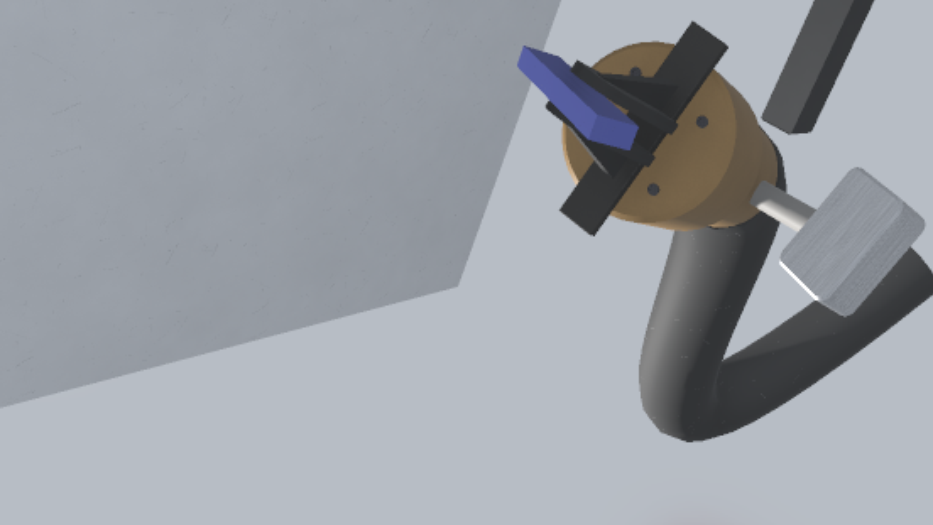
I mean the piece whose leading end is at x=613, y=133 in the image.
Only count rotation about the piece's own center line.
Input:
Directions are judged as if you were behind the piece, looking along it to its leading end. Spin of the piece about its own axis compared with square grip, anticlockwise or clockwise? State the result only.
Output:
clockwise

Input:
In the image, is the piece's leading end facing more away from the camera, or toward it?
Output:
toward

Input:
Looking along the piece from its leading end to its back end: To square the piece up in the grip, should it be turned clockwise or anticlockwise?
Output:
clockwise
